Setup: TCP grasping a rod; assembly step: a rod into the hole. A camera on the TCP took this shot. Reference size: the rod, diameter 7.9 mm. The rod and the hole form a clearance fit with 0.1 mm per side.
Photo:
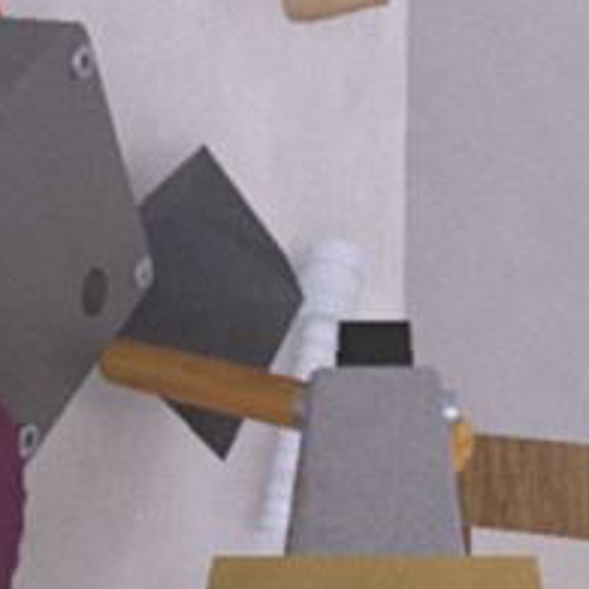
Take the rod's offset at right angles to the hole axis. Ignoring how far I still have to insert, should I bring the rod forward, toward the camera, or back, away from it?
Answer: I should bring it forward.
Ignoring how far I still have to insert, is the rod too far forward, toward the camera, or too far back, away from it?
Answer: It's too far back.
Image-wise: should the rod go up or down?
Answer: Up
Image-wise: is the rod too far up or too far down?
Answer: Too far down
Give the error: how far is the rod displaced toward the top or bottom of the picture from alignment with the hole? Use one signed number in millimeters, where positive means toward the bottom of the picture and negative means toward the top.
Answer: +11 mm
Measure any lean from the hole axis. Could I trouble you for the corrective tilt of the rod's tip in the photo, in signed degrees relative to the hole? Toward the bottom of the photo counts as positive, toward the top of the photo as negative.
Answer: +4°
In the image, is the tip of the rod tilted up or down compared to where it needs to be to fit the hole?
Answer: up
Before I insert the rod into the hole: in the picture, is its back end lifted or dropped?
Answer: Dropped
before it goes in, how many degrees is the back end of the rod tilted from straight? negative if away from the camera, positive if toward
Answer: +11°
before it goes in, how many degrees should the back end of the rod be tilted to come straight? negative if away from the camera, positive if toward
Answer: -11°
